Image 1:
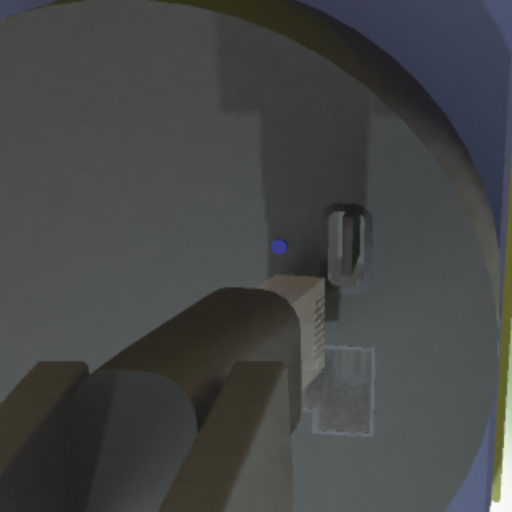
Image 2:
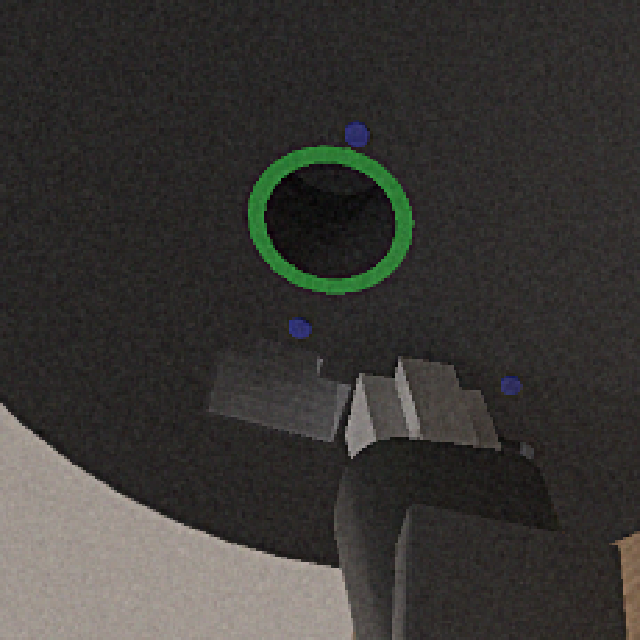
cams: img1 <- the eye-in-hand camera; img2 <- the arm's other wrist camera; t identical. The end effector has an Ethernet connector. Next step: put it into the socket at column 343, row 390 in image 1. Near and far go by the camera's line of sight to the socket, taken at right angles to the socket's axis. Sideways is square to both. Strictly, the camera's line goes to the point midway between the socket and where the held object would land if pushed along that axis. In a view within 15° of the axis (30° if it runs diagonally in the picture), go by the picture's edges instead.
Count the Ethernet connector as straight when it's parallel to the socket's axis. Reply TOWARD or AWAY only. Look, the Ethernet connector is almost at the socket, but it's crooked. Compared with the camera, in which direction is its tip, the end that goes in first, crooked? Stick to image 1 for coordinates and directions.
AWAY

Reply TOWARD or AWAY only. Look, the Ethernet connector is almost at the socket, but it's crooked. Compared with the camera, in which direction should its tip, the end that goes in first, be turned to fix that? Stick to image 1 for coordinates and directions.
TOWARD

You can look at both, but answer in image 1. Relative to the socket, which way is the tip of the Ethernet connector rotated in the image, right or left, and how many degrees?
Right, 12 degrees

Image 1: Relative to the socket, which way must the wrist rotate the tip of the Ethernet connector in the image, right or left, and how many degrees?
Left, 12 degrees

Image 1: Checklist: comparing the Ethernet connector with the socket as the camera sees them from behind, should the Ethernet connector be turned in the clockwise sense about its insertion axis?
Yes

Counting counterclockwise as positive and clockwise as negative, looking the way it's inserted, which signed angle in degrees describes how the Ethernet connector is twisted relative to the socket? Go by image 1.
3°

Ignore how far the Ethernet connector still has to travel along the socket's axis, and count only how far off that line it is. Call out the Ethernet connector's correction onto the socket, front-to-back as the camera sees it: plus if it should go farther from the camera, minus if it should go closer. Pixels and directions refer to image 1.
+10 mm

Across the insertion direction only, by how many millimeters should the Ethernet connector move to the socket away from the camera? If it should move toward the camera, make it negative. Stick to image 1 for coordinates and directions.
+10 mm

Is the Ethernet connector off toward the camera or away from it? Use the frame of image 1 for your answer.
toward

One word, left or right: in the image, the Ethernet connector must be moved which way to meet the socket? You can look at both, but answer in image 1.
right
